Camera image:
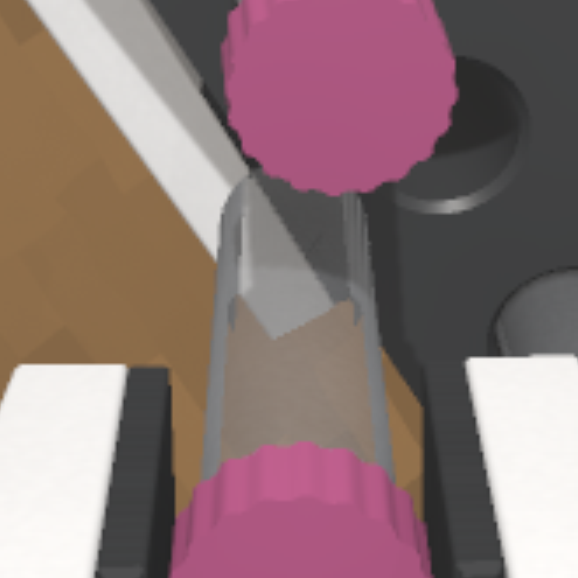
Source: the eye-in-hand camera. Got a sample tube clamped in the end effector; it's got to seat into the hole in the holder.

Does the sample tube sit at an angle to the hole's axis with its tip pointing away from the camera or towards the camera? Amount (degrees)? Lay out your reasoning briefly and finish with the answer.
If it were straight, the sample tube would be seen about 29° from end-on
It's seen about 21° from end-on
Its rear end leans 29 - 21 = 8° towards the camera, so its tip points away from the camera
So: away, 8°

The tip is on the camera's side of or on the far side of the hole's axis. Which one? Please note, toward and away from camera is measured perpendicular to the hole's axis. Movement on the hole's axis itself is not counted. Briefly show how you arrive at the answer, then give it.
Tip at [293, 225], hole at [443, 136]
Gap along the axis ≈ 4.8 mm
Pushed straight in, it lands at [288, 196]
Its miss has a component of 25.8 px away from the camera
Scale that way ≈ 11.21 px/mm
Offset = 25.8 / 11.21 = 2.3 mm
So: far side

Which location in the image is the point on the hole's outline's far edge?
[457, 203]

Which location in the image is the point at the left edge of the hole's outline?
[366, 152]

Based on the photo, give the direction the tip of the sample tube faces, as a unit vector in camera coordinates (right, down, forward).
[0.01, -0.32, 0.95]

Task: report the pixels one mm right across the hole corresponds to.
12.7

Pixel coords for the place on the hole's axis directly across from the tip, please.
[451, 163]

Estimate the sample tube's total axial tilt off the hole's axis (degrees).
9°
